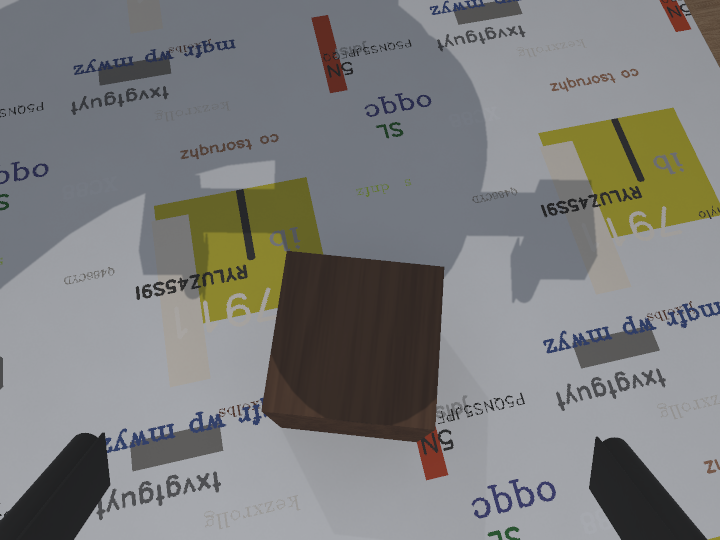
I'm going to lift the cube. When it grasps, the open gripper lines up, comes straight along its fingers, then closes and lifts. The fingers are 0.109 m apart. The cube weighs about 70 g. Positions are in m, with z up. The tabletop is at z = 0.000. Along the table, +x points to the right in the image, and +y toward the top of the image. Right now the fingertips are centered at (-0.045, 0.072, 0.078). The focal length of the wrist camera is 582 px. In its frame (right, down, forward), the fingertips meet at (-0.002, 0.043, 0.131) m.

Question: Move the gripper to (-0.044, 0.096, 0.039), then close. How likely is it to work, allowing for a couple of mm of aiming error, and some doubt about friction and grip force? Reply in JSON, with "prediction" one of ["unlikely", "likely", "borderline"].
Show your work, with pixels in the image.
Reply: Open fingertips: (175, 380) and (535, 383)
Their height above the table: 0.039 m
Way in: clear.
The fingers overlap it by 0.016 m from their tips.
Width at the pads: 0.049 m
Once gripped, the pads press on it head-on.
Weight: about 70 g
Center of mass: (356, 353)
The pads can hold that.
Answer: {"prediction": "likely"}

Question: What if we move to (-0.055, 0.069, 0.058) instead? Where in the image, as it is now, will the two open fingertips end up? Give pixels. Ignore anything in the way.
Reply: (99, 475) and (527, 479)

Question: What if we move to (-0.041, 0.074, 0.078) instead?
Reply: (130, 452) and (612, 456)
